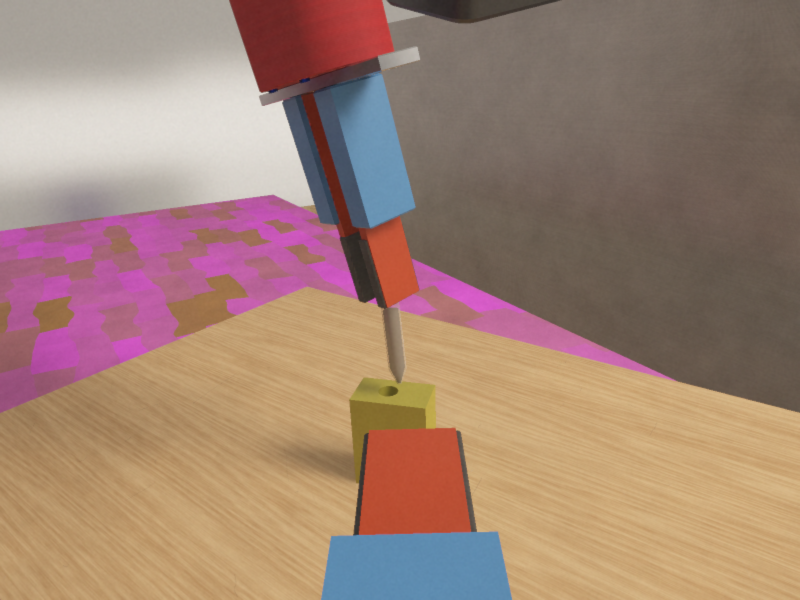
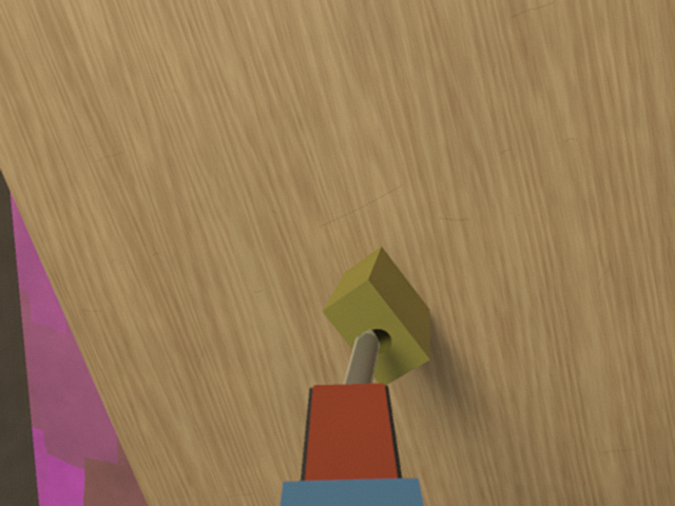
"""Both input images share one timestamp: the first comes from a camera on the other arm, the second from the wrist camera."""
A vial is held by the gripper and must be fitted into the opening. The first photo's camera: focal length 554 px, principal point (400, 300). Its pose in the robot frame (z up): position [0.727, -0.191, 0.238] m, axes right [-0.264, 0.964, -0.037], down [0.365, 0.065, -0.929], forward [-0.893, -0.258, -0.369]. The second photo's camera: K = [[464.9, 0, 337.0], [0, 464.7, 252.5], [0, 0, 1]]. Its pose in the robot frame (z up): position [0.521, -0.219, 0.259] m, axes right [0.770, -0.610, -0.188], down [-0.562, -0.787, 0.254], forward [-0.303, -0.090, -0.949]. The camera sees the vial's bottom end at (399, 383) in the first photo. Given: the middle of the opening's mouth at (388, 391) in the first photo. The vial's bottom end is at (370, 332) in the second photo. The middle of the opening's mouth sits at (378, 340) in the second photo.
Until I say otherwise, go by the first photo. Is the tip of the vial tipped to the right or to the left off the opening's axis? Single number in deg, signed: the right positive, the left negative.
4.0
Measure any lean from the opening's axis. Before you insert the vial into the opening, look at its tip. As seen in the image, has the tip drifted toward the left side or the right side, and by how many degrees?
The right side, 4.0 degrees
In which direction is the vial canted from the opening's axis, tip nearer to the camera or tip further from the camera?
Nearer
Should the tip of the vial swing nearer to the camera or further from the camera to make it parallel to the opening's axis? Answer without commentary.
Further
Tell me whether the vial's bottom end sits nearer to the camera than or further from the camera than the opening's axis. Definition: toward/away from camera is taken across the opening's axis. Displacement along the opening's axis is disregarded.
Nearer
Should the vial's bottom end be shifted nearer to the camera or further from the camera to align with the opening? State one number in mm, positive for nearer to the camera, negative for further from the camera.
-4.4
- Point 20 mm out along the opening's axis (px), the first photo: (386, 362)
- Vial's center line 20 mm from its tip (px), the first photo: (395, 352)
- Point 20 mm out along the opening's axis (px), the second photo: (373, 361)
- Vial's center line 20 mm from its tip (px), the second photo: (364, 358)
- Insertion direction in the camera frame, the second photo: [0.19, -0.25, 0.95]
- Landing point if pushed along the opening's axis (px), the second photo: (372, 325)
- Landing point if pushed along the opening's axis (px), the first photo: (399, 394)
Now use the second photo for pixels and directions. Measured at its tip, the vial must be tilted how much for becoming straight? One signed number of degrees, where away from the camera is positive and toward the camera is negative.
+6.8°
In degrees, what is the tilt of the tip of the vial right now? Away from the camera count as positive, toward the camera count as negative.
-6.8°
